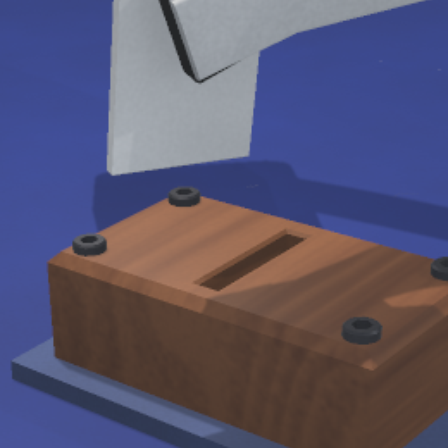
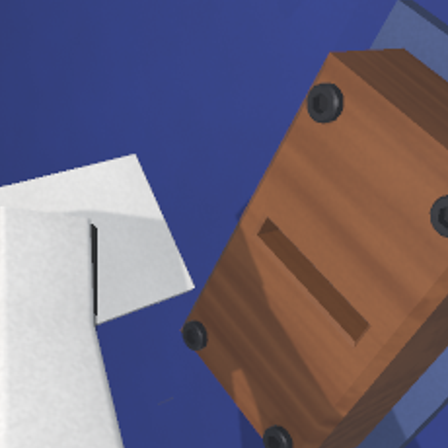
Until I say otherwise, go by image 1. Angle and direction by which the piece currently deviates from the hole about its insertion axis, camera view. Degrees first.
25.4° clockwise
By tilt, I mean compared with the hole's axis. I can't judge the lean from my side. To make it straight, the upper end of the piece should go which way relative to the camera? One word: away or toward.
away
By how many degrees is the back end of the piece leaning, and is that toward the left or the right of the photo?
5.3°, toward the right.
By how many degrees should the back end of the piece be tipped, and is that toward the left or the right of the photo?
5.3°, toward the left.
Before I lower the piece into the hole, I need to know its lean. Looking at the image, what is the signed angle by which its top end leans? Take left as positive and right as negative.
-5.3°
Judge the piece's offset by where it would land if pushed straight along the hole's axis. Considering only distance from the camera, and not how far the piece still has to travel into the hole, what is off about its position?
It is too close to the camera
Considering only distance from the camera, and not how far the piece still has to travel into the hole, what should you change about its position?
Move it farther from the camera
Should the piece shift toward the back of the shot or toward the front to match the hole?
Toward the back
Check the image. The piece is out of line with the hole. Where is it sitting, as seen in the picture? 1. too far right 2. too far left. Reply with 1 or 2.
2
